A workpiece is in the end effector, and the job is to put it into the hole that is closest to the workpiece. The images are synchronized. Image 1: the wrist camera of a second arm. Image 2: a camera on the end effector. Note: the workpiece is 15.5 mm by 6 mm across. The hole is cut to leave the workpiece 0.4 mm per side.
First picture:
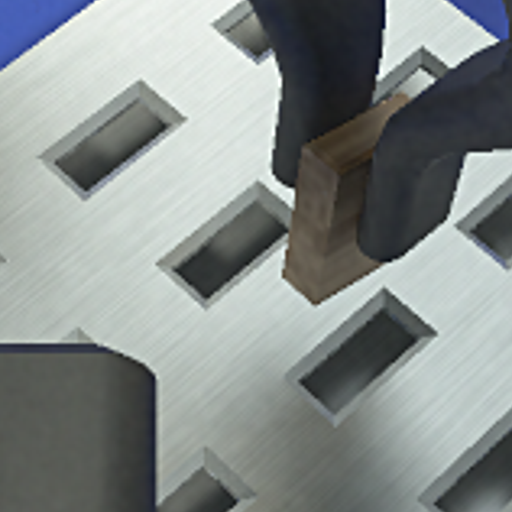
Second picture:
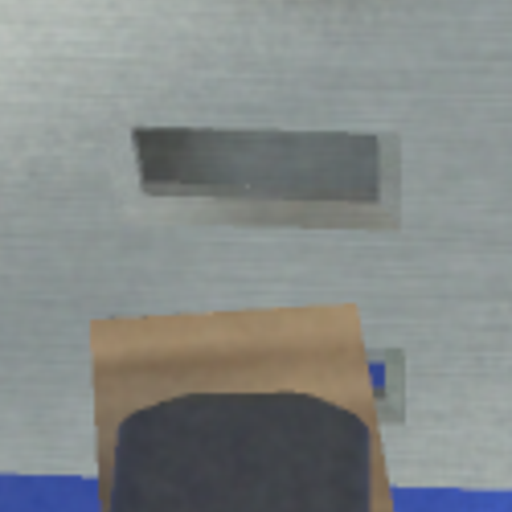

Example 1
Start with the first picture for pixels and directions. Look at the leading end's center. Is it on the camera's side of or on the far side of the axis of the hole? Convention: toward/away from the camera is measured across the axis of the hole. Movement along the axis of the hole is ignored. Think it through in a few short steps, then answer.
The first picture: leading end at [344, 267], hole at [360, 355]
The second picture: leading end at [223, 338], hole at [255, 179]
Let g be the gap along the axis, d the offset away from the first picture's camera, and s the offset to the right in the first picture
s ≈ -3.7 mm
In the first picture it looks 10.2 mm out along the axis: 0.48 g + 0.88 d + 0.01 s = 10.2
In the second picture it looks 9.6 mm out along the axis: 0.76 g - 0.46 d + 0.47 s = 9.6
Solving: g = 16.5 mm, d = 2.6 mm
Answer: far side
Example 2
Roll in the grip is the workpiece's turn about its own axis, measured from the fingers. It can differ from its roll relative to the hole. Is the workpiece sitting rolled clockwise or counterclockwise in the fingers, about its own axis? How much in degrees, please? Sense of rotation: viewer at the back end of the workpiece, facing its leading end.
5° clockwise
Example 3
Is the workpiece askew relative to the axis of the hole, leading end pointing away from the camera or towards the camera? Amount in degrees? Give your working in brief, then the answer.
Leading end at [344, 267]
20 mm back along its center line: [368, 147]
If it were straight, that would be at [357, 175]
The difference has a component of 31.6 px away from the camera
At about 7.33 px/mm, that's 31.6 / 7.33 = 4.3 mm
Its back end leans asin(4.3 / 20) = 12° that way, so its leading end points towards the camera
Answer: 12° towards
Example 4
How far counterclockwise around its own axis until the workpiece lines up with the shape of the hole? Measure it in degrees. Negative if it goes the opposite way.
5
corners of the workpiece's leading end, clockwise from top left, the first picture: [288, 281], [373, 231], [399, 253], [314, 304]
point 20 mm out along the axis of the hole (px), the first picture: [374, 275]
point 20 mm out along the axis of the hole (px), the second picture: [225, 429]
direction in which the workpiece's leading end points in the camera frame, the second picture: [-0.16, -0.73, 0.66]
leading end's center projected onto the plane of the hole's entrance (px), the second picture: [250, 133]
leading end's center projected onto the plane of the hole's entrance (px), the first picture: [334, 333]
